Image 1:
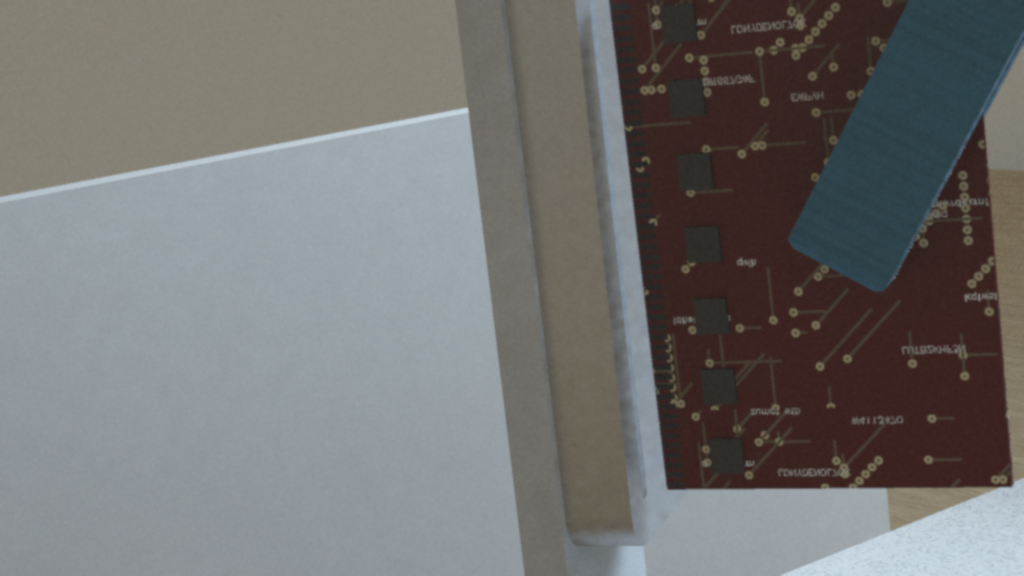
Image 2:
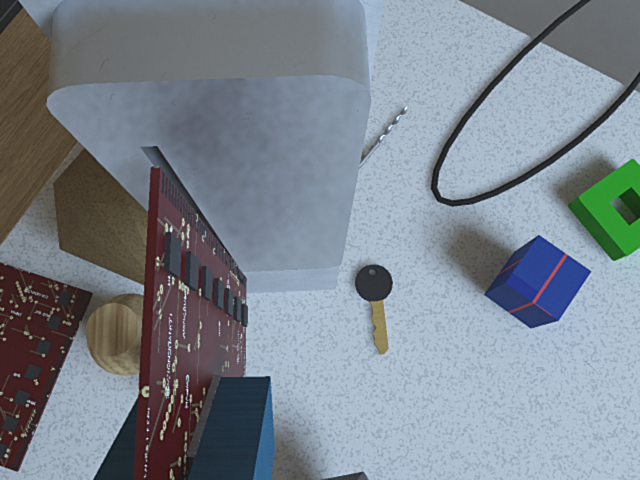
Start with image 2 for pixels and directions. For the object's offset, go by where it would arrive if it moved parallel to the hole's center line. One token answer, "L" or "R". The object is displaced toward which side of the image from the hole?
R

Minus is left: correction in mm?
-2 mm

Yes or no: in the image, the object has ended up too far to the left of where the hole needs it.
No
